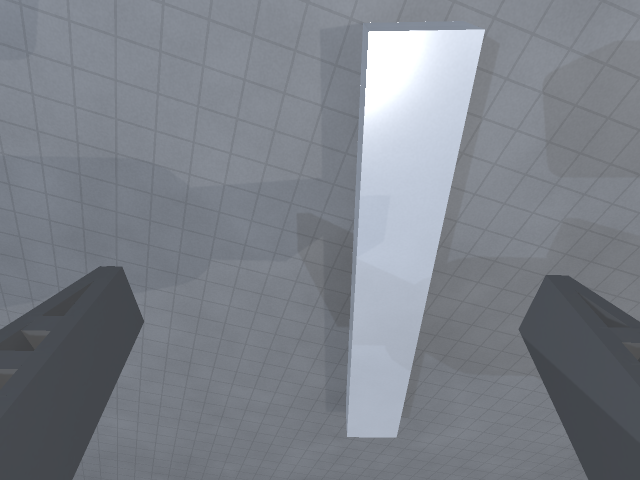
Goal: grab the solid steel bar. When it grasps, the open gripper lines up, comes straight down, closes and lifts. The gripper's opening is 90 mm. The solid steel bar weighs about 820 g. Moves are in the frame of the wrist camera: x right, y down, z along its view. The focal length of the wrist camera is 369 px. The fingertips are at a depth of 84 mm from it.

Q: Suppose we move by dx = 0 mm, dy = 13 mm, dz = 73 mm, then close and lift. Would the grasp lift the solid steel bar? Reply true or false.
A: true

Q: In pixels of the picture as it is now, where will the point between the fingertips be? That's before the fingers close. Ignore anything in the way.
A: (325, 301)

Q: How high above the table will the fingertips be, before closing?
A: 11 mm

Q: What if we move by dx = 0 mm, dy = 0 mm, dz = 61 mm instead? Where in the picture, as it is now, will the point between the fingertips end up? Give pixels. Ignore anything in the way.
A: (327, 274)

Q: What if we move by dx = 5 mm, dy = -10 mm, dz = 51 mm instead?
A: (340, 250)
